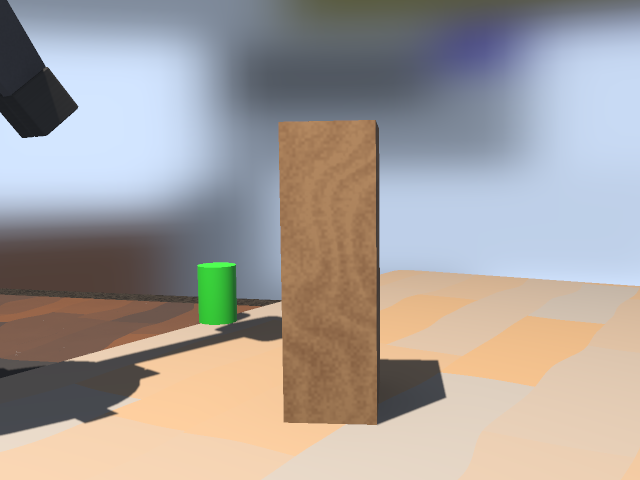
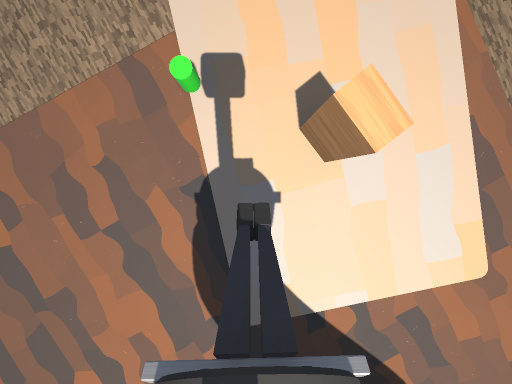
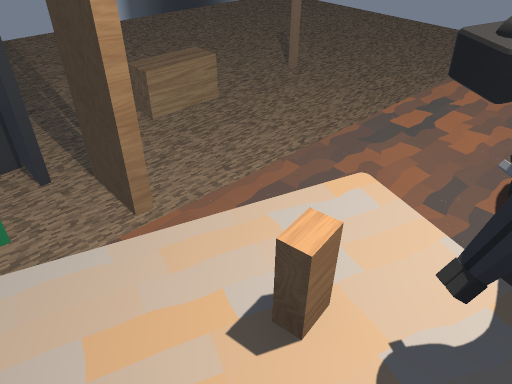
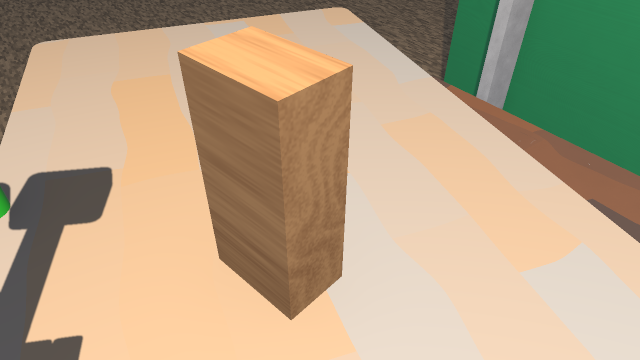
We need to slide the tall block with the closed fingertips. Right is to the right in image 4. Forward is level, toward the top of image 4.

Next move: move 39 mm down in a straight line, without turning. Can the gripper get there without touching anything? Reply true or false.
true
